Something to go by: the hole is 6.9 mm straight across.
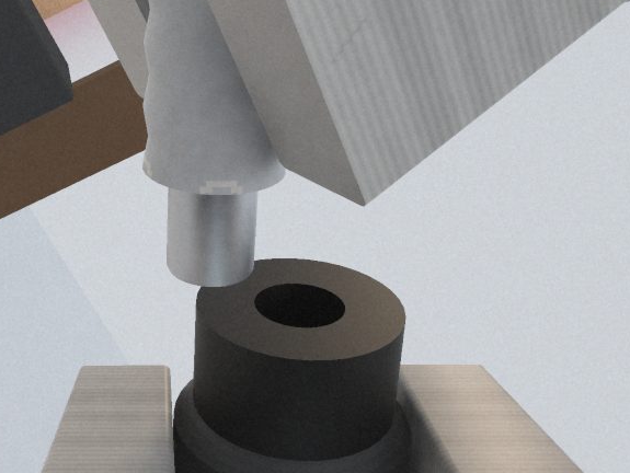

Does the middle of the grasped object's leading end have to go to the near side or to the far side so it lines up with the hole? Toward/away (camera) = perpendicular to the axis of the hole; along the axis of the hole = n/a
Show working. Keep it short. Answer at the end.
Leading end at [209, 267], hole at [299, 304]
Gap along the axis ≈ 6.0 mm
Pushed straight in, it lands at [207, 342]
Its miss has a component of 44.5 px to the near side
Scale that way ≈ 6.82 px/mm
Offset = 44.5 / 6.82 = 6.5 mm
Answer: Far side
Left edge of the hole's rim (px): [254, 301]
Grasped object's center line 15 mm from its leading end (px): [218, 57]
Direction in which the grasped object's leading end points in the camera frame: [0.00, 0.92, 0.39]
